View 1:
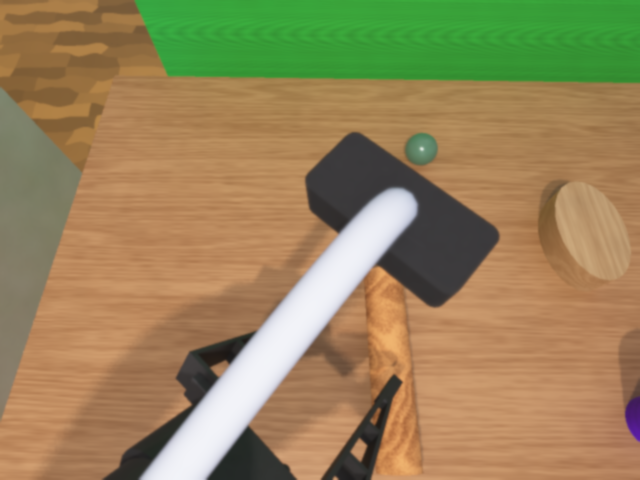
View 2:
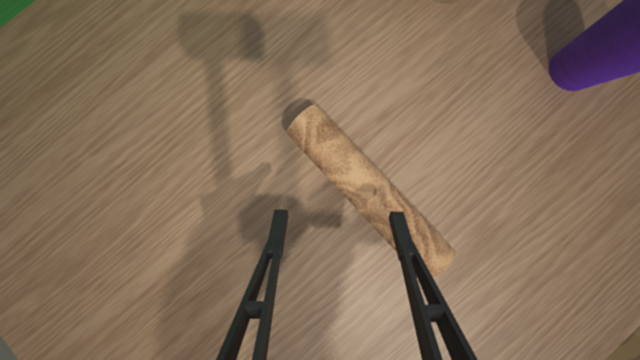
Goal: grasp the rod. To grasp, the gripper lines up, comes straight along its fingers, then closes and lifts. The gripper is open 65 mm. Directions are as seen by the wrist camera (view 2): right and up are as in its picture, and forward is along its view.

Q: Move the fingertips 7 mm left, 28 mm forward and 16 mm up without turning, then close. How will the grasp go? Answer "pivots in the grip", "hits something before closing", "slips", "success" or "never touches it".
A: never touches it

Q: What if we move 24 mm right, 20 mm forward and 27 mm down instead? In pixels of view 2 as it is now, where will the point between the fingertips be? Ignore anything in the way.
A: (369, 247)

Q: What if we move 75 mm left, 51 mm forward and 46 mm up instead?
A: (245, 151)

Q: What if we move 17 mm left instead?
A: (312, 213)

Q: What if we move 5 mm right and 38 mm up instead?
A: (346, 154)
